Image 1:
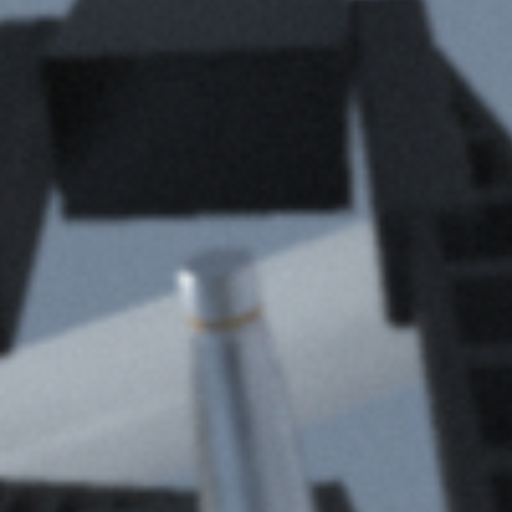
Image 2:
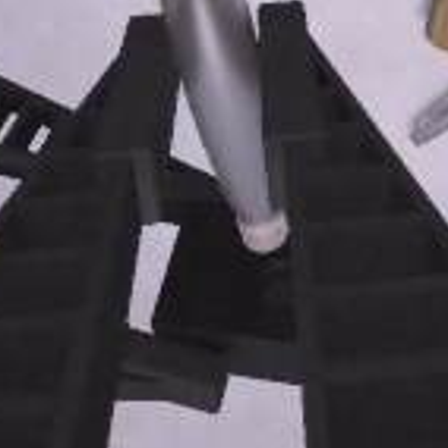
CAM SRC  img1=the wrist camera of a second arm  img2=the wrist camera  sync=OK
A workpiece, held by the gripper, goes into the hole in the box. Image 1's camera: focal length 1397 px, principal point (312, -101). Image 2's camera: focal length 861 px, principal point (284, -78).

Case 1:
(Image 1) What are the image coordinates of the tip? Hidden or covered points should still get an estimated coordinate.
(217, 262)
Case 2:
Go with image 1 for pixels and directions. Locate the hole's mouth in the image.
(209, 112)
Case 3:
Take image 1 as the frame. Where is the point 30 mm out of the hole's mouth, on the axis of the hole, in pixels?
(232, 362)
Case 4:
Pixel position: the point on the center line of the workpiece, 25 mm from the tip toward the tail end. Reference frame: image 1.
(252, 477)
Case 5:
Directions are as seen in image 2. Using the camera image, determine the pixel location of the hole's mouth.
(282, 283)
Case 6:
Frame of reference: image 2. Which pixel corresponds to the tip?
(265, 233)
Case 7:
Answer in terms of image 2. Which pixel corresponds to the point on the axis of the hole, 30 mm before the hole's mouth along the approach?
(269, 186)
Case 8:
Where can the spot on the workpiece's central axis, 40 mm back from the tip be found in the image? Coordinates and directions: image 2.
(218, 59)
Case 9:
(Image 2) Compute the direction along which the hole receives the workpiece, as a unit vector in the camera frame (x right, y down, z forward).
[0.07, 0.79, 0.61]
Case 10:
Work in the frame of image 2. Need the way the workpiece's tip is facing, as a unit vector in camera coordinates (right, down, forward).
[0.16, 0.84, 0.52]
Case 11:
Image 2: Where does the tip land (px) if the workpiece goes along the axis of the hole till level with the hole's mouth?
(272, 283)
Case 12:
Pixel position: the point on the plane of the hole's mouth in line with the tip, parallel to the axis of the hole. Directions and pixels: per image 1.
(204, 119)
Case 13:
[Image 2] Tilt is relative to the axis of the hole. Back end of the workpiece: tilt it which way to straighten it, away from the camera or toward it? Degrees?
Toward the camera, 7°
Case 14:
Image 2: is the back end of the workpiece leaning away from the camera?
yes
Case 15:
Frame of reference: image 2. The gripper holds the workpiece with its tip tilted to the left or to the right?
The tip is tilted to the right.
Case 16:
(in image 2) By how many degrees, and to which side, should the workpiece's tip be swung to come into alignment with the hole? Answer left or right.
5 degrees, left
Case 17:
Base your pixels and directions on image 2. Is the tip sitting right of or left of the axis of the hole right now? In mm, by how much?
left, 1.7 mm
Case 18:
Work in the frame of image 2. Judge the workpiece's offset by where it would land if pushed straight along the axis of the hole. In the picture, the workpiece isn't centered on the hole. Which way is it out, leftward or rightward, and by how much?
Leftward, 1.7 mm
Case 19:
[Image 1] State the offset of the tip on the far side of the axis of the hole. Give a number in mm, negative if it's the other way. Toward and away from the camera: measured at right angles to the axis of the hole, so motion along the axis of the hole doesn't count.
-1.6
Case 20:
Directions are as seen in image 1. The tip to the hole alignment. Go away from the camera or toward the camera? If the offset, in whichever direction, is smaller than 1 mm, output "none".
away
